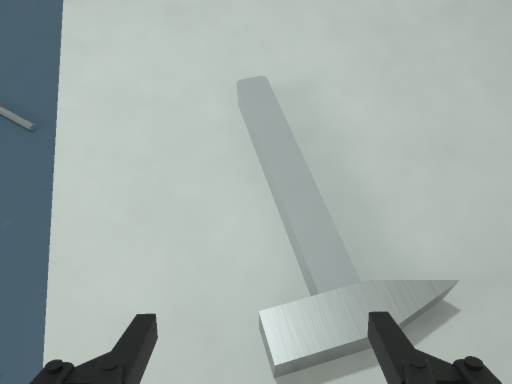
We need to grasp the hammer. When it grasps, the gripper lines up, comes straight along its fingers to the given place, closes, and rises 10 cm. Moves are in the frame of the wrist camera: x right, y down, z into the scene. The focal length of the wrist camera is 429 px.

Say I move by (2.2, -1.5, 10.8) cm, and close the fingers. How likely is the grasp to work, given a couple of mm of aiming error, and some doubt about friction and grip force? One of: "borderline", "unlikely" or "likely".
unlikely

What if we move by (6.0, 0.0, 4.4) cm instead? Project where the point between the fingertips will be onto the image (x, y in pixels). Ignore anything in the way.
(395, 295)

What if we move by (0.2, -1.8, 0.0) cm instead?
(267, 273)
